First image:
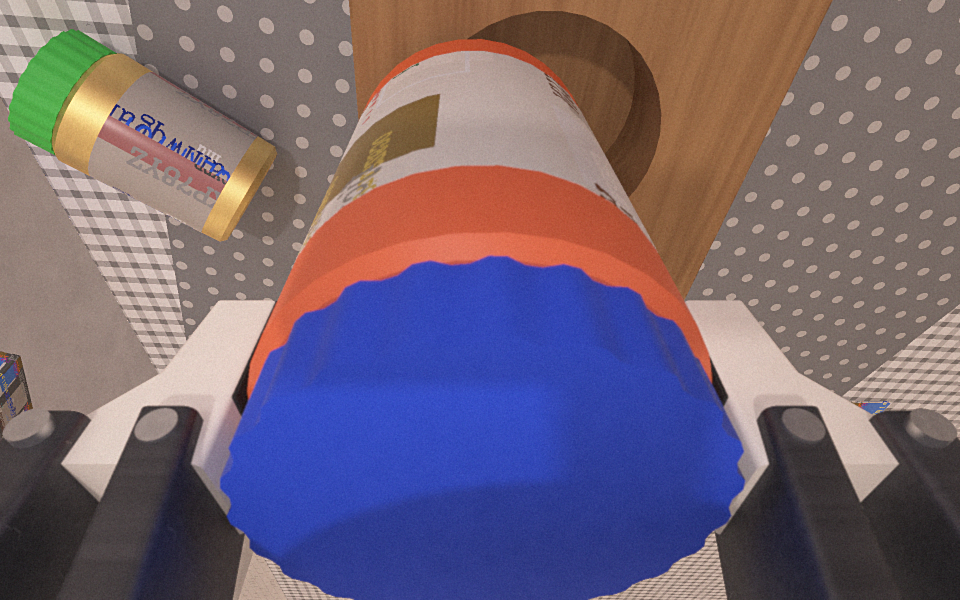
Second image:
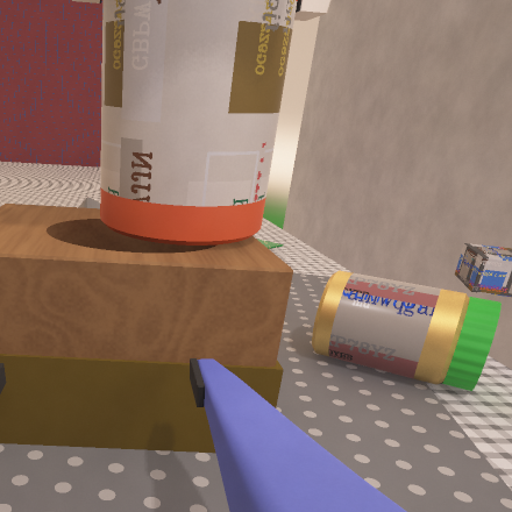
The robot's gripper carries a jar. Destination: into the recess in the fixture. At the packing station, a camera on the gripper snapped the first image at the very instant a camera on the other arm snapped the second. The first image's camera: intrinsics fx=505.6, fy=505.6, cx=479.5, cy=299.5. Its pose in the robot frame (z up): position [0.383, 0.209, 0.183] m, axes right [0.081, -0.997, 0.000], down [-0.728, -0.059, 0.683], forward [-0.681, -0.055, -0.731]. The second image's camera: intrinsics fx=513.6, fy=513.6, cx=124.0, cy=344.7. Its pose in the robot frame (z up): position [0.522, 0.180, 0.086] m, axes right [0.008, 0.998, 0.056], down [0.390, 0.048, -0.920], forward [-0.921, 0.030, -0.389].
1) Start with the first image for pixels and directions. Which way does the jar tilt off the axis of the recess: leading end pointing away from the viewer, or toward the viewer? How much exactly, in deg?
away, 4°
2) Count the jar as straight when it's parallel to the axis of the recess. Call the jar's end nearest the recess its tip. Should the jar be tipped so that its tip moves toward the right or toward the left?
Its tip should move toward the right.
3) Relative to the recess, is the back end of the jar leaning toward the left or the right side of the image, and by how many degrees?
Toward the right side, 2 degrees
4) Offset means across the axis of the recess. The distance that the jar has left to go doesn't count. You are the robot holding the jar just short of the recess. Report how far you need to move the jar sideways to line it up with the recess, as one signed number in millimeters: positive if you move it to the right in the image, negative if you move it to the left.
+18.9 mm
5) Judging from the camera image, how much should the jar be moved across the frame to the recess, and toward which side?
18.9 mm toward the right
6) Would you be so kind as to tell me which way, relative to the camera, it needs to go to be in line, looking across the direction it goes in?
Toward the camera
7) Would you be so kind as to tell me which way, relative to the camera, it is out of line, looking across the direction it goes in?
Away from the camera
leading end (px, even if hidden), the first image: (472, 161)
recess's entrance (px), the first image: (538, 144)
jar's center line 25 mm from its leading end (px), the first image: (473, 203)
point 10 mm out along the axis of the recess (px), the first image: (541, 161)
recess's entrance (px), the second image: (133, 233)
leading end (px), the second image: (179, 224)
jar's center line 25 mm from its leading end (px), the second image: (185, 158)
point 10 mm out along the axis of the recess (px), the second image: (134, 207)
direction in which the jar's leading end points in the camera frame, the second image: [-0.04, 0.89, 0.46]
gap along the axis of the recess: 3.8 mm
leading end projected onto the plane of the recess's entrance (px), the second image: (178, 233)
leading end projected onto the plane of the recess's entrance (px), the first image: (472, 154)
